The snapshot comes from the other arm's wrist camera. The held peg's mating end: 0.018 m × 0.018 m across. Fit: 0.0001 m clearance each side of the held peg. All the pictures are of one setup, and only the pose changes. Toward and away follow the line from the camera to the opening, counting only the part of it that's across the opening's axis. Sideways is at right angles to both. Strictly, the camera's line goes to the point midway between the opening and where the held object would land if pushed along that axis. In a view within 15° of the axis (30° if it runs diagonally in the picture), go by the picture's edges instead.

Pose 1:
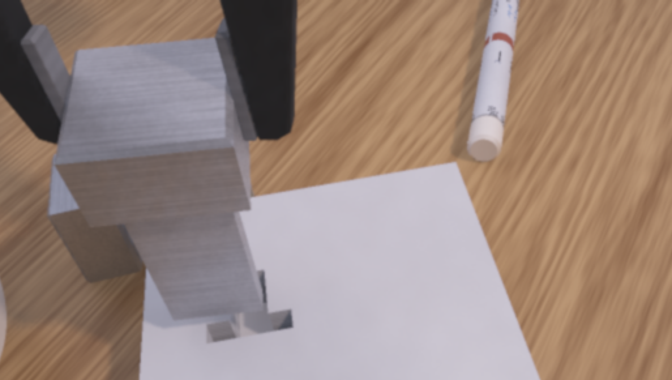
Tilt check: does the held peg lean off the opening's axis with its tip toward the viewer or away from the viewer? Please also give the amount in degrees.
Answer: away, 7 deg
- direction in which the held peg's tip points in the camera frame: [0.01, 0.54, 0.84]
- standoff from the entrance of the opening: 6.0 mm

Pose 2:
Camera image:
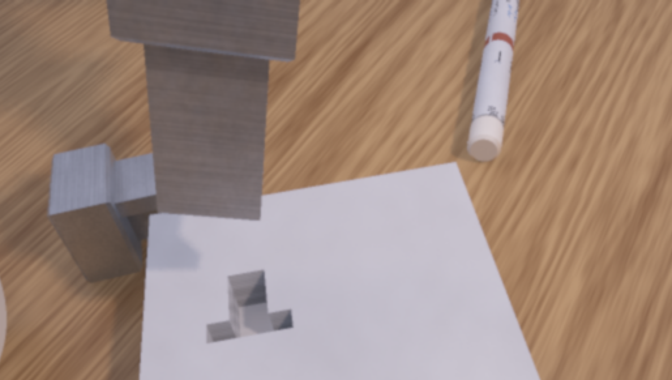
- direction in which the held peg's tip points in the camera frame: [-0.18, 0.66, 0.73]
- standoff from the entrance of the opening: 27.8 mm

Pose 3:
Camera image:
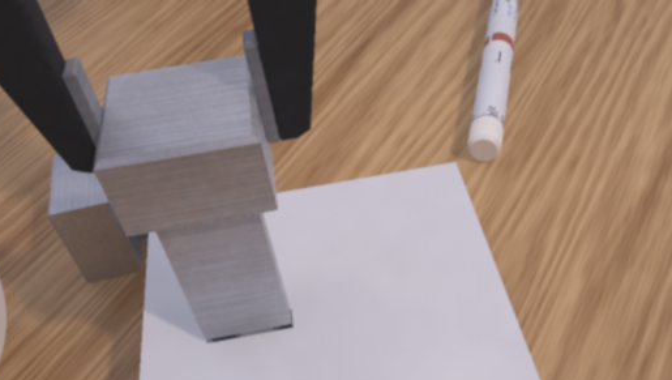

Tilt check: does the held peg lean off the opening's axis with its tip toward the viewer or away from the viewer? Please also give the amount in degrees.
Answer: 0 deg
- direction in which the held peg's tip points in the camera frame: [0.07, 0.63, 0.77]
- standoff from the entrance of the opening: 0.1 mm

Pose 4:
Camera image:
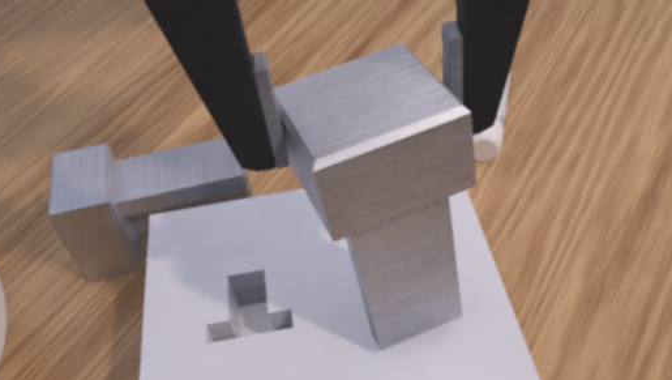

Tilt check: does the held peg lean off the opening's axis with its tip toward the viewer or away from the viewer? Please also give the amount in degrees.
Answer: toward, 3 deg
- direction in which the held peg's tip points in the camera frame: [0.15, 0.66, 0.74]
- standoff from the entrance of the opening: 0.9 mm

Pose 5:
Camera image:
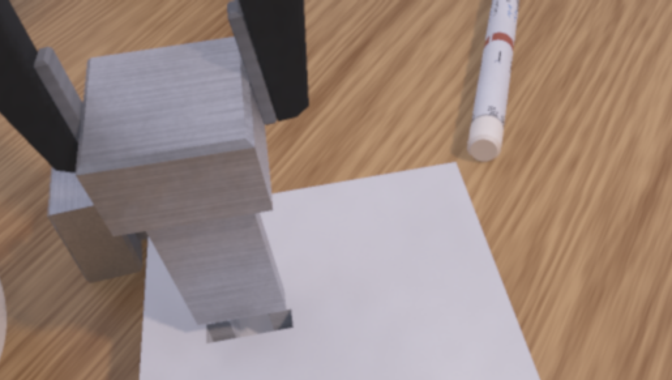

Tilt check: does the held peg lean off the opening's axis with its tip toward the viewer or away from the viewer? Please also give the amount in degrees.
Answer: away, 7 deg
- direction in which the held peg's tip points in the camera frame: [0.05, 0.53, 0.85]
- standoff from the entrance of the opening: 6.1 mm

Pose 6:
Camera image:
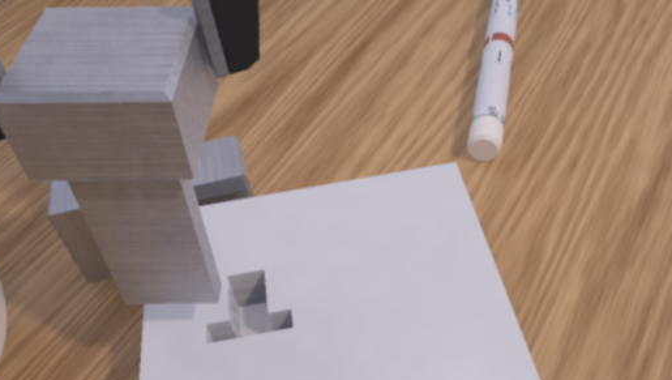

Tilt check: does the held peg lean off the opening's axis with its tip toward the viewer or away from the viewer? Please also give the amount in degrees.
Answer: away, 2 deg
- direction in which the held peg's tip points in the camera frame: [0.01, 0.63, 0.78]
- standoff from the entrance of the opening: 11.5 mm

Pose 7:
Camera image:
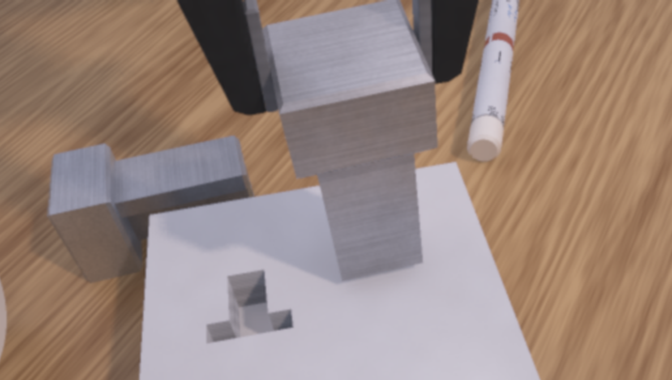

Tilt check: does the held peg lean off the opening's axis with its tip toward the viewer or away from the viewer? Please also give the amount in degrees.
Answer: away, 3 deg
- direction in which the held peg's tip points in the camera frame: [0.09, 0.59, 0.80]
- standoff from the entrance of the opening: 1.6 mm
